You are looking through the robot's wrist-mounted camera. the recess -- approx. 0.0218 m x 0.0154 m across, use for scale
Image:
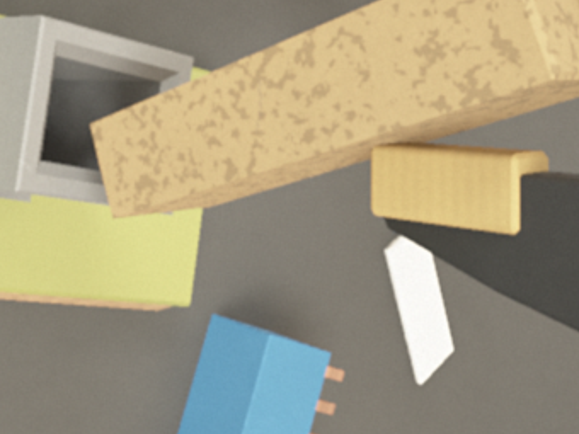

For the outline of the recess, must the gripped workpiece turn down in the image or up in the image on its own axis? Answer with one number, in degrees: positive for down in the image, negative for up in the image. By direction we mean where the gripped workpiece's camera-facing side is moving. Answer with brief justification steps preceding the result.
Across its leading end, its midline runs from [137, 127] to [157, 209]
Matched to the recess, that would run from [143, 127] to [152, 209]
So it's rolled about 11° down in the image
So: -11
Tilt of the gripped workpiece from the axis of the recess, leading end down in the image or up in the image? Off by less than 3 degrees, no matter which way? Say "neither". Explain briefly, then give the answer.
Leading end at [147, 168]
50 mm back along its center line: [469, 53]
If it were straight, that would be at [485, 208]
The difference has a component of 154.2 px up in the image
At about 9.26 px/mm, that's 154.2 / 9.26 = 16.7 mm
Its back end leans asin(16.7 / 50) = 20° that way, so its leading end points down in the image
So: Down
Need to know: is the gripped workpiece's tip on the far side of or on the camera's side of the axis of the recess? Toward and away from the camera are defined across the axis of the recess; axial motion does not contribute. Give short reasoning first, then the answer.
Leading end at [147, 168], recess at [112, 120]
Gap along the axis ≈ 4.6 mm
Pushed straight in, it lands at [125, 165]
Its miss has a component of 17.5 px away from the camera
Scale that way ≈ 4.93 px/mm
Offset = 17.5 / 4.93 = 3.5 mm
So: Far side
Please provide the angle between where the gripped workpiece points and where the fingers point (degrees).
19
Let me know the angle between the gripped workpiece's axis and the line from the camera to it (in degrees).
48
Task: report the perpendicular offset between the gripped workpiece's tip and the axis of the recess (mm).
7.4
